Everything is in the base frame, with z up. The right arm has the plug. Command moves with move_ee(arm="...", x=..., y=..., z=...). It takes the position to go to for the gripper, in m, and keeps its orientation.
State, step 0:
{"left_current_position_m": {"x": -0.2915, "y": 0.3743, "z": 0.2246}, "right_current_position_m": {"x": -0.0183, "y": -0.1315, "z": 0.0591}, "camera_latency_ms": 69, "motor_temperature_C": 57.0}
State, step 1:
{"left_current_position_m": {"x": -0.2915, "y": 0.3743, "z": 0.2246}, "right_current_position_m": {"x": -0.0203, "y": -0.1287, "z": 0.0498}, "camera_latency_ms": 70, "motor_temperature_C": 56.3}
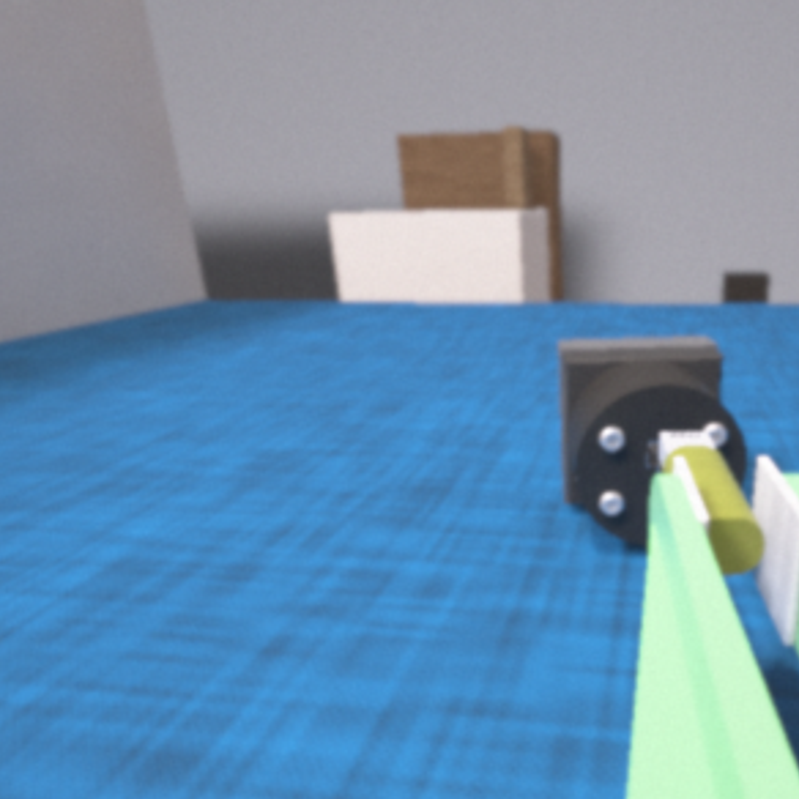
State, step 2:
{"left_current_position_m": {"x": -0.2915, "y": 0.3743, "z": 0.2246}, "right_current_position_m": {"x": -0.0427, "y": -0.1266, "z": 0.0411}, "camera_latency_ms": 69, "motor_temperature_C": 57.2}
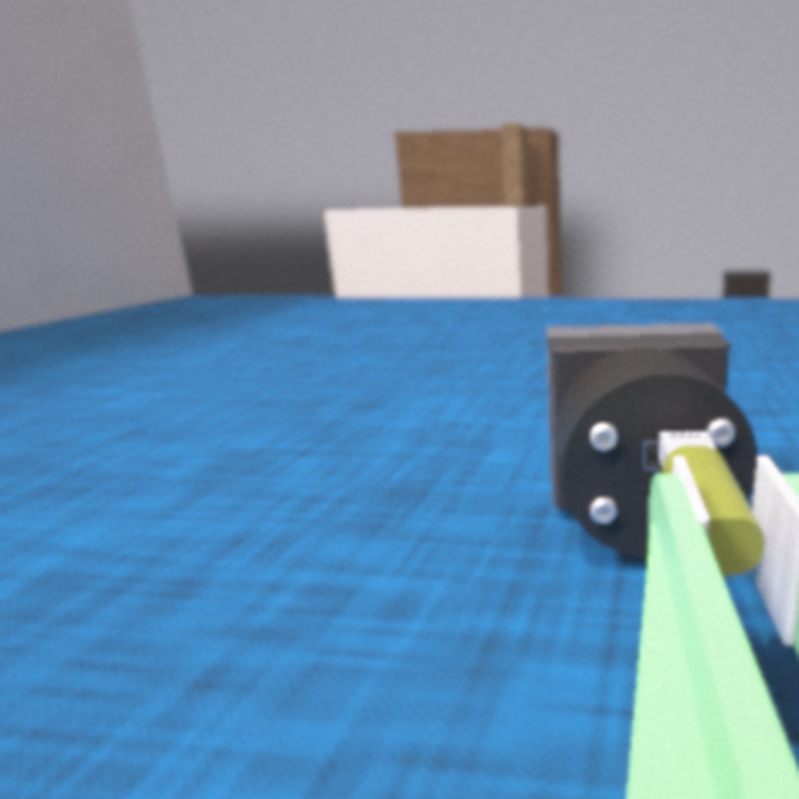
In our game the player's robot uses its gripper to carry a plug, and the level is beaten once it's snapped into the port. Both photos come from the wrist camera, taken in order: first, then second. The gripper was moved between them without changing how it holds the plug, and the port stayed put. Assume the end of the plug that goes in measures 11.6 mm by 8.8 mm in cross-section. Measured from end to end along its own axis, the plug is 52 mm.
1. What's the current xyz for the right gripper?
{"x": -0.0427, "y": -0.1266, "z": 0.0411}

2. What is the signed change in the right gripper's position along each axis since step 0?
{"x": -0.0244, "y": 0.0049, "z": -0.0180}
